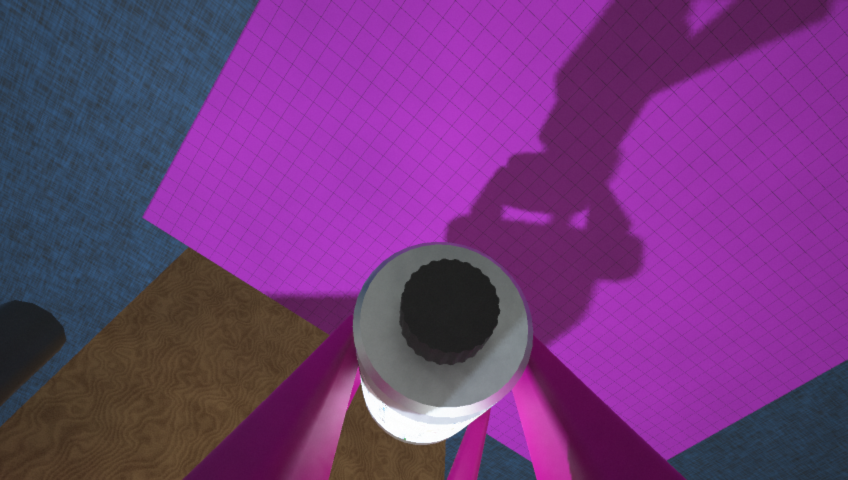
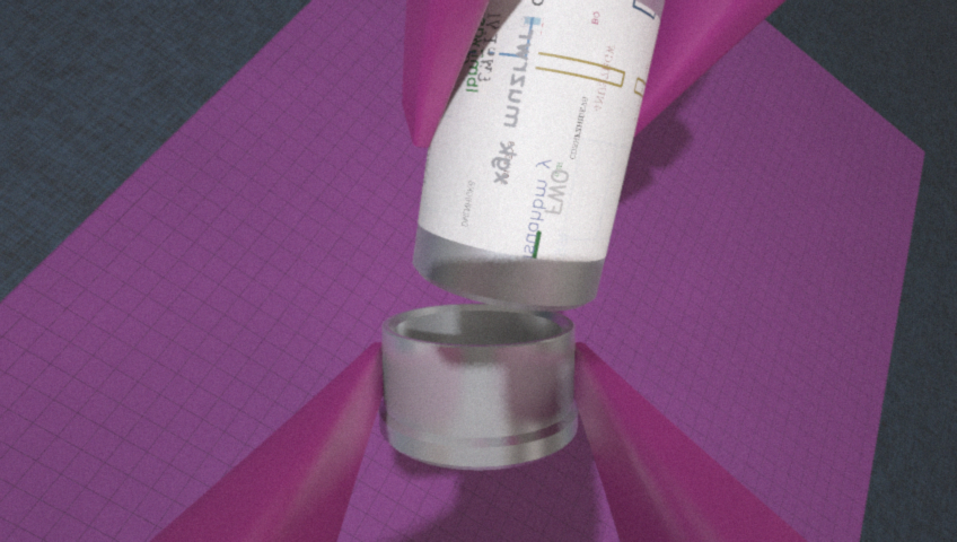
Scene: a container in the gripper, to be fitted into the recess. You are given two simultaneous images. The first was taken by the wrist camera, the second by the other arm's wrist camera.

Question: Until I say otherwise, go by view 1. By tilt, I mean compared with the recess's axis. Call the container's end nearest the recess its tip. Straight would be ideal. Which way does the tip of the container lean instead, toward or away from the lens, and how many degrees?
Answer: Away from the lens, 10°
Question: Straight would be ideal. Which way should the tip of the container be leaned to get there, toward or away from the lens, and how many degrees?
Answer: Toward the lens, 10°
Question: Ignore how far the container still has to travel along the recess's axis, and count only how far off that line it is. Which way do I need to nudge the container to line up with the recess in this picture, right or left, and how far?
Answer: Right, 4 mm
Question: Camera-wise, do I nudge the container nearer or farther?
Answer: farther
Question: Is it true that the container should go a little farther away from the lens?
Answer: Yes
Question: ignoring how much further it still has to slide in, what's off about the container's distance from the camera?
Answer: it's too close
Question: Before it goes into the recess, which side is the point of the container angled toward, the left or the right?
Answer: It's angled toward the left.
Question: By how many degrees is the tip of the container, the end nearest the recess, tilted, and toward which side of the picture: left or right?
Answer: 5° to the left
